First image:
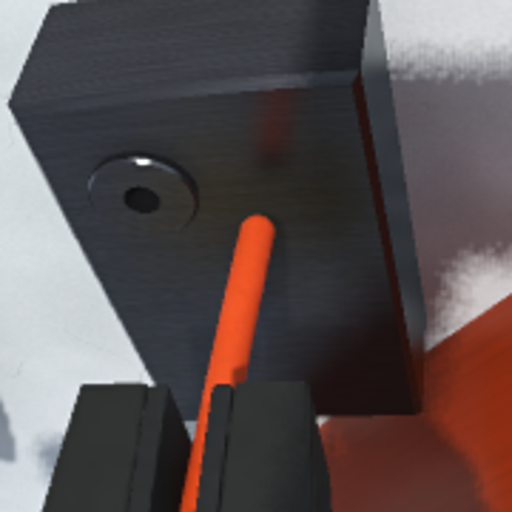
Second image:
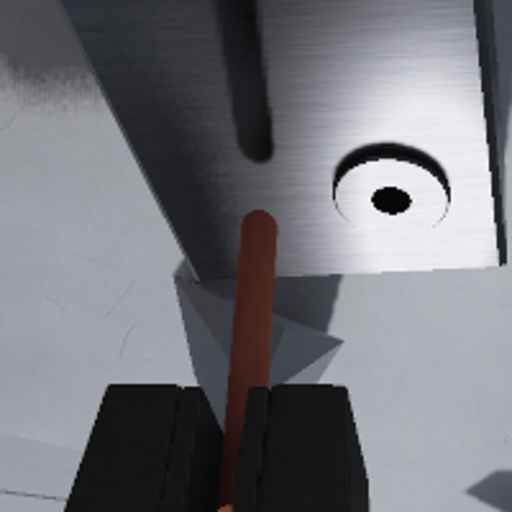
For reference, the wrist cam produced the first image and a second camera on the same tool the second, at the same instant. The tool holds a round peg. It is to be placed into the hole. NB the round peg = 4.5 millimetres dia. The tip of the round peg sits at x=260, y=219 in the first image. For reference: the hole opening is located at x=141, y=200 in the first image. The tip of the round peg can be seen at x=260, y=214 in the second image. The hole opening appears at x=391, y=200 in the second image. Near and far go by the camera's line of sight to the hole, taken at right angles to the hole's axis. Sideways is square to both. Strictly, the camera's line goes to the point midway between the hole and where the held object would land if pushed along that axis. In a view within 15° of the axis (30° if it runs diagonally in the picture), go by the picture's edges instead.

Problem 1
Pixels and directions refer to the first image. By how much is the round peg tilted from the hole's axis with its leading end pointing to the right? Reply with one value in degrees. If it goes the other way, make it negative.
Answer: 2
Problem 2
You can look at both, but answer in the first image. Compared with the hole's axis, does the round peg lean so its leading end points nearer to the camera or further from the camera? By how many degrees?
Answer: 1° nearer
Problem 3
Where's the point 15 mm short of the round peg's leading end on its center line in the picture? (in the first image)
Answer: x=239, y=312
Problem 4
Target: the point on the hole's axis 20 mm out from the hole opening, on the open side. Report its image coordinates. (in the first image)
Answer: x=111, y=321
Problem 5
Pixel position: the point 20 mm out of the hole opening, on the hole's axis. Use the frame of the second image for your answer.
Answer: x=385, y=326
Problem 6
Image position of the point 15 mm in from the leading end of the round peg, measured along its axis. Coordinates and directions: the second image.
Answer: x=253, y=309
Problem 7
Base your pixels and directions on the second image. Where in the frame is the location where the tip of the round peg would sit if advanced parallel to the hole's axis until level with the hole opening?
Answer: x=262, y=196
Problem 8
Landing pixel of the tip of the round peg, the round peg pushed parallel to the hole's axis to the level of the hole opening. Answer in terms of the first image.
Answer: x=263, y=201
